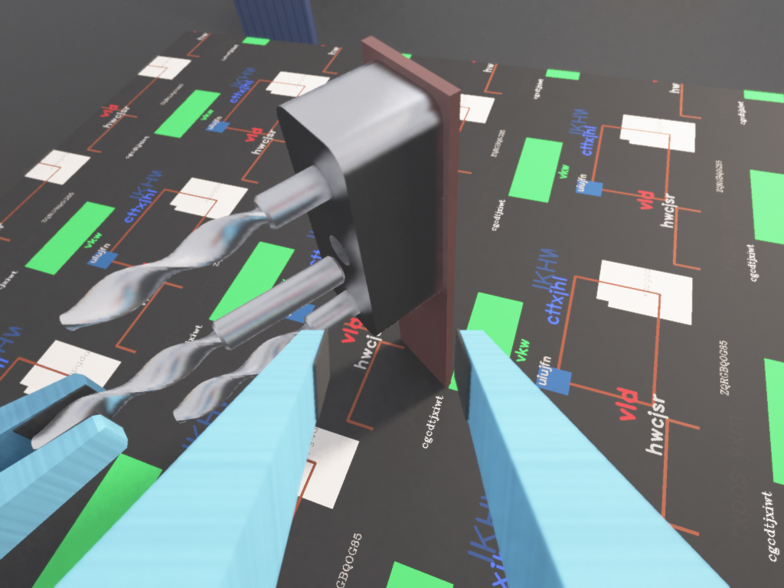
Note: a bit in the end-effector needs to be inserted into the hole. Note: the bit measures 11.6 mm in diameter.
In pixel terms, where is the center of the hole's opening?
[339, 250]

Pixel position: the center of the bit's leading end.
[337, 268]

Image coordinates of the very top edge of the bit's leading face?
[331, 257]

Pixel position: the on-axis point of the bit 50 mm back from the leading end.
[215, 339]

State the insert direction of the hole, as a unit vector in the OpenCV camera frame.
[0.79, -0.53, 0.30]

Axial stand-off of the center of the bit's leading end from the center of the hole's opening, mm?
3.7 mm

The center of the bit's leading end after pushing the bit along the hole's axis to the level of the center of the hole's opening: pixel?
[345, 263]

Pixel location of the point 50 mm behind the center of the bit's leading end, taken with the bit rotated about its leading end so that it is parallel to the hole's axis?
[217, 342]

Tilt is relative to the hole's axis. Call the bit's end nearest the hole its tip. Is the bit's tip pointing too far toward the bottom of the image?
Yes
